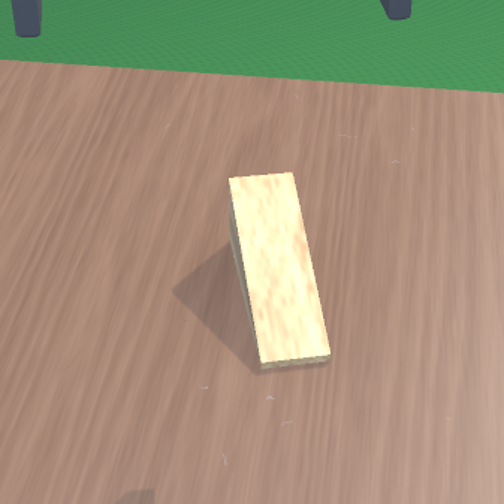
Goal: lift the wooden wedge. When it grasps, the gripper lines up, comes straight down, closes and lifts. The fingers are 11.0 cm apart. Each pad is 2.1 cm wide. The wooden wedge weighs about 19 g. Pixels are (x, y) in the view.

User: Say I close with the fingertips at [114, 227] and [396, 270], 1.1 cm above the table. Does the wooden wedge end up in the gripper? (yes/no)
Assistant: yes
